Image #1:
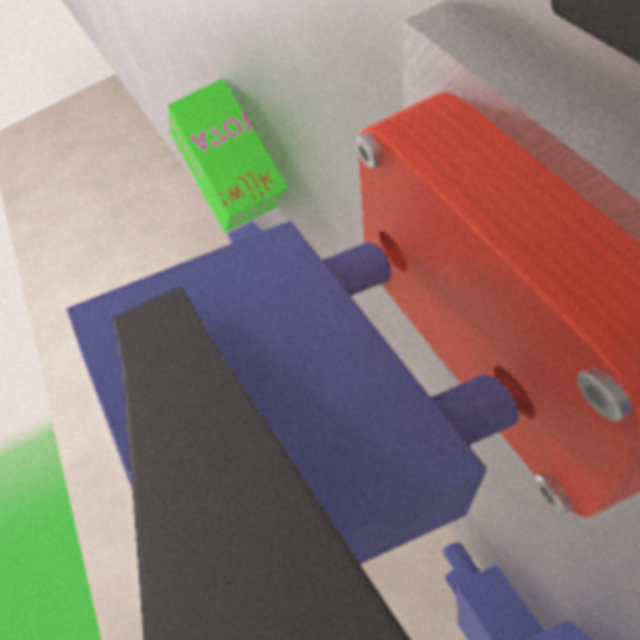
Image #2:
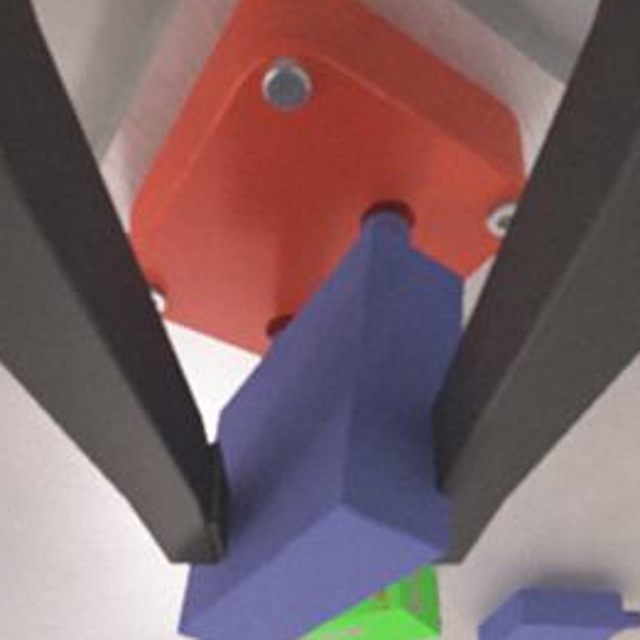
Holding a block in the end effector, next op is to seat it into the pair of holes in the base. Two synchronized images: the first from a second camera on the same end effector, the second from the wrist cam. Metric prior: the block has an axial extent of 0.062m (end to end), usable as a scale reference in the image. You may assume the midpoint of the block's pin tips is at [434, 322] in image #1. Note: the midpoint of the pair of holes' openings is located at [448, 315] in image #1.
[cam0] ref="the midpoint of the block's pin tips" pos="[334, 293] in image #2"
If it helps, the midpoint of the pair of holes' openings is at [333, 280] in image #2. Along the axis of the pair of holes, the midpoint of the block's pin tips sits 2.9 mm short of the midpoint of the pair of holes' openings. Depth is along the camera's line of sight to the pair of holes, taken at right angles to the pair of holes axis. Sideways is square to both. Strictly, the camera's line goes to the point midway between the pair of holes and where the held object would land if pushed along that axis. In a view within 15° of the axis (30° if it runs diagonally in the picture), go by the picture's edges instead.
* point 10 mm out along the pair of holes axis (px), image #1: [399, 339]
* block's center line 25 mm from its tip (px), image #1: [312, 374]
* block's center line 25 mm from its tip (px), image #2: [319, 404]
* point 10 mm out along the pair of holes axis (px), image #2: [335, 326]
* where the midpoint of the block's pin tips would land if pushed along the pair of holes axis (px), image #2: [334, 280]
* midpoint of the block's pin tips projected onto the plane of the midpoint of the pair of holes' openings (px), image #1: [448, 315]
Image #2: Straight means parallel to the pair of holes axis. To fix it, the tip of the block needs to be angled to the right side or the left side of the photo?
It needs to be angled to the left side.
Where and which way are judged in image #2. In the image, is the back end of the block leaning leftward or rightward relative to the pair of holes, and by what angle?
Leftward, 7.2°
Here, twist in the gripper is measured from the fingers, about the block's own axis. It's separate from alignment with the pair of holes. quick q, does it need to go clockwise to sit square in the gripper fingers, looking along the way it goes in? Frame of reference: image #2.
no
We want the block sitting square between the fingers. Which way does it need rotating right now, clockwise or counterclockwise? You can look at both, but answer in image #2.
It needs rotating counterclockwise, by 31.2°.
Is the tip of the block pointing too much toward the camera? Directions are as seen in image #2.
No
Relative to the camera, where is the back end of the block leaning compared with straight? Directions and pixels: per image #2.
Toward the camera
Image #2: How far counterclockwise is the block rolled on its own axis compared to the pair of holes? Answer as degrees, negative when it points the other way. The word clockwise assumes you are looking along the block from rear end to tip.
2.3
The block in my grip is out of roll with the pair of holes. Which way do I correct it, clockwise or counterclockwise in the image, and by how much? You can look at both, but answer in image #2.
Clockwise, by 2.3°.
